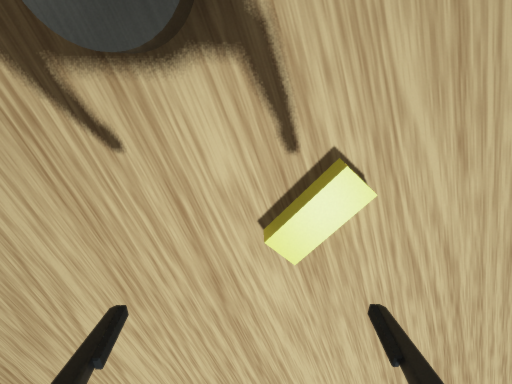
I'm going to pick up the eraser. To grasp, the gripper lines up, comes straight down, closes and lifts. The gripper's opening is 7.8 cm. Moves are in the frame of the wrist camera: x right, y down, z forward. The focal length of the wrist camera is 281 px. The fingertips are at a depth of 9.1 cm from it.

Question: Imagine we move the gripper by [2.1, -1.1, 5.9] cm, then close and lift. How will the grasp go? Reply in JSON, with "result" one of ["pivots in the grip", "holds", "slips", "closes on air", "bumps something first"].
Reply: {"result": "slips"}

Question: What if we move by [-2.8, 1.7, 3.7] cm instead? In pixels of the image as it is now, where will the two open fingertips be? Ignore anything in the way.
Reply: [104, 312] and [275, 311]

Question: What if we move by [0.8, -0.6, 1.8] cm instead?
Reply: [170, 272] and [369, 272]

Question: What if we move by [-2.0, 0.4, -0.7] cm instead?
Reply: [48, 331] and [309, 329]
